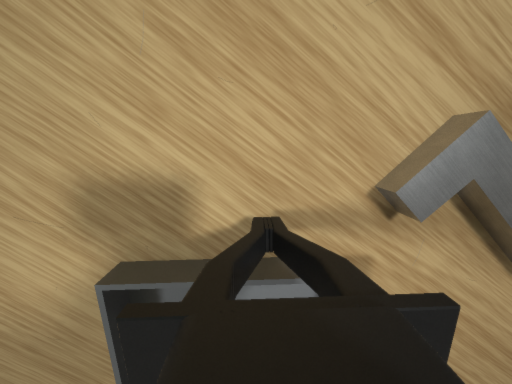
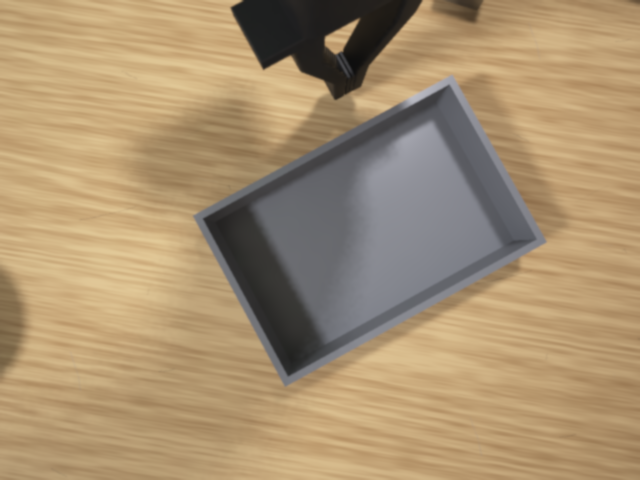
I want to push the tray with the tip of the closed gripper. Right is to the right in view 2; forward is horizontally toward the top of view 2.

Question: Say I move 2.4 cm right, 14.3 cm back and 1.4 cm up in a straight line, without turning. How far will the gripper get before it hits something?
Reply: About 2.5 cm
